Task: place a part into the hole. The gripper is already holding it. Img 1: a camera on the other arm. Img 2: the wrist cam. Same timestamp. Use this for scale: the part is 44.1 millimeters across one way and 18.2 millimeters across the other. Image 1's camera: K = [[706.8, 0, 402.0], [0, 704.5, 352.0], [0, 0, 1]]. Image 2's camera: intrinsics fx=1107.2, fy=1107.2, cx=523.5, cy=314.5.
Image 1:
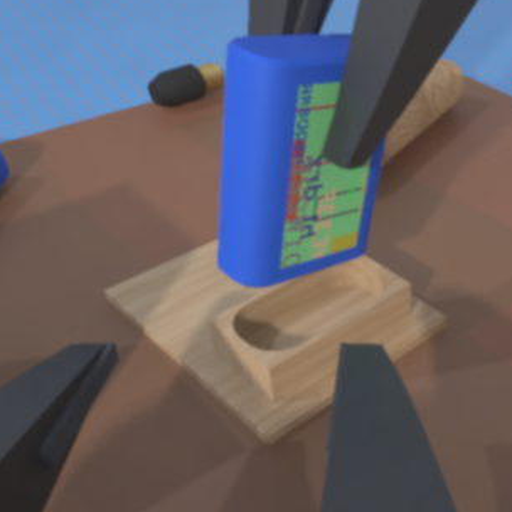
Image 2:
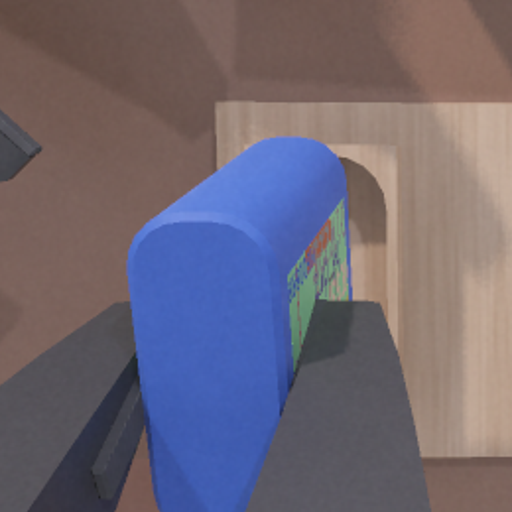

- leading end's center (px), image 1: (295, 258)
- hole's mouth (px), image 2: (323, 289)
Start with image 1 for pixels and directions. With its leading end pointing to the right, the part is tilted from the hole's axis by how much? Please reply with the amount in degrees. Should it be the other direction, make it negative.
-10.3
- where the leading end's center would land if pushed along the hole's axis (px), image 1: (300, 312)
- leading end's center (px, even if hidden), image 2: (298, 265)
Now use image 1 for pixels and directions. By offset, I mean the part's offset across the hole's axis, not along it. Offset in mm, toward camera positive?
4.6 mm
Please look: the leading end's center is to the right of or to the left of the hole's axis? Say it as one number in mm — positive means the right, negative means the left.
-4.0
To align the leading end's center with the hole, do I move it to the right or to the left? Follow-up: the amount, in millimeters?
right, 4.0 mm
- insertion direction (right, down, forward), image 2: [-0.03, -0.12, 0.99]
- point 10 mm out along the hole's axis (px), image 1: (311, 273)
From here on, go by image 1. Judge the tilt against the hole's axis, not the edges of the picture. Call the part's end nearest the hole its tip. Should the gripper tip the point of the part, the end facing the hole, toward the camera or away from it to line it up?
Away from it
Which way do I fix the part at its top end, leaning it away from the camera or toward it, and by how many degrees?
Toward the camera, 5.4°
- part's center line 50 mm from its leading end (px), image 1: (317, 68)
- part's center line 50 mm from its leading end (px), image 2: (222, 374)
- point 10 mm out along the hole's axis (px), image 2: (314, 295)
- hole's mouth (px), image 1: (313, 301)
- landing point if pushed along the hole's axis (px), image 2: (315, 257)
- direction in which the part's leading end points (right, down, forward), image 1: [-0.19, 0.79, 0.58]
